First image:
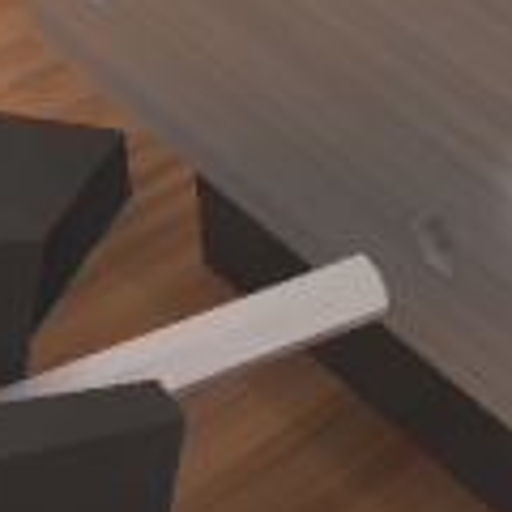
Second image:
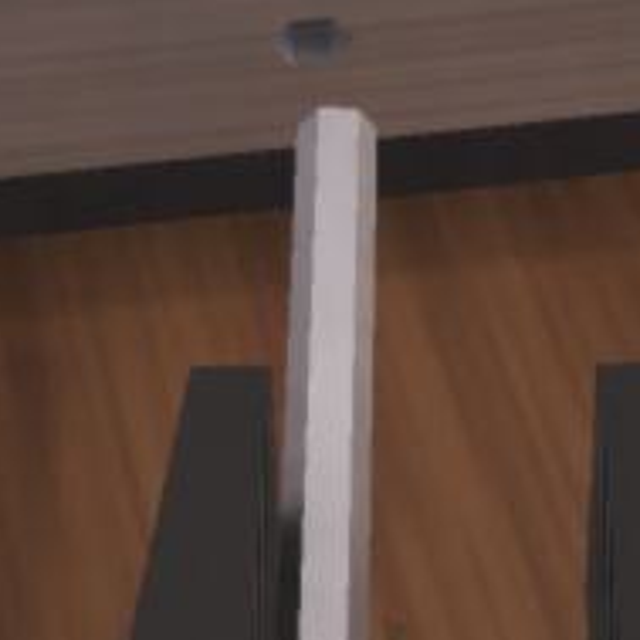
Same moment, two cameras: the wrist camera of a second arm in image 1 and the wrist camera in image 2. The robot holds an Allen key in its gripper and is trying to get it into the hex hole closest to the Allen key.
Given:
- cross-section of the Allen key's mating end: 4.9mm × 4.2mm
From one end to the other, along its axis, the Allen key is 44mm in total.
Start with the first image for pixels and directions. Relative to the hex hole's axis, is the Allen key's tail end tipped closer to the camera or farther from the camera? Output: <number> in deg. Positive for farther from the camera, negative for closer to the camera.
6

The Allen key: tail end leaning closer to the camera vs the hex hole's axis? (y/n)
No

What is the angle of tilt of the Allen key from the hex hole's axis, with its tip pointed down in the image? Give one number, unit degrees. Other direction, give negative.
3

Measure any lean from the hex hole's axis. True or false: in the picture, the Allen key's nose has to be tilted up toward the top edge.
True

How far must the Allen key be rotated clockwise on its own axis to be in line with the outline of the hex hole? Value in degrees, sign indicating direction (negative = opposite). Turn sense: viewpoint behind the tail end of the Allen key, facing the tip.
-4

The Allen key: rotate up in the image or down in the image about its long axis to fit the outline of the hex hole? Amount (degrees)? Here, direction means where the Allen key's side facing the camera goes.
Up, 4 deg

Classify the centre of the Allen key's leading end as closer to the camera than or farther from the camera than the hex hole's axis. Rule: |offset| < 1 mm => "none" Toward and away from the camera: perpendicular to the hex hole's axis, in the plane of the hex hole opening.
none
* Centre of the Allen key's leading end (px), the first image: [374, 284]
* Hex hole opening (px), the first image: [435, 242]
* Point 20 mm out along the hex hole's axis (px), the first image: [195, 350]
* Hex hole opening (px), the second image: [312, 41]
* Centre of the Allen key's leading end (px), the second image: [337, 123]
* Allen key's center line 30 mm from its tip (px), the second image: [322, 610]
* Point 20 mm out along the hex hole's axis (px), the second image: [340, 324]
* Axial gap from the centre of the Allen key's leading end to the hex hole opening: 6 mm
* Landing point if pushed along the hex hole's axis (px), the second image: [328, 42]
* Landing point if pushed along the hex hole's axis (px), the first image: [444, 252]

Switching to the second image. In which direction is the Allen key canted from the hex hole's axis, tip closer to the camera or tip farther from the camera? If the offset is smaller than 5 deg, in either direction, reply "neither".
neither
